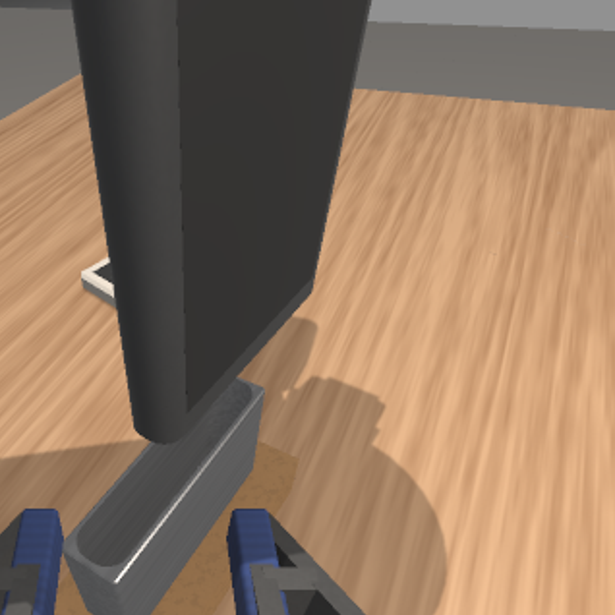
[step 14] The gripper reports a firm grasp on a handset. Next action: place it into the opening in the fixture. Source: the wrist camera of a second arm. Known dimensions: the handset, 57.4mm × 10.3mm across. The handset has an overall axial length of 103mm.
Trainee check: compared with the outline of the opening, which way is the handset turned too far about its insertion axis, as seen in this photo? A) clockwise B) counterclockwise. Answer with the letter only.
A

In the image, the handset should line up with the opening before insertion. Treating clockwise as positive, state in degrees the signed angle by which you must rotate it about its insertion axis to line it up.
-2°

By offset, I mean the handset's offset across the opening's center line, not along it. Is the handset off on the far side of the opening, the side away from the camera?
Yes

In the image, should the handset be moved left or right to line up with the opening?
Left

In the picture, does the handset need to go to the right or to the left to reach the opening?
It needs to go to the left.
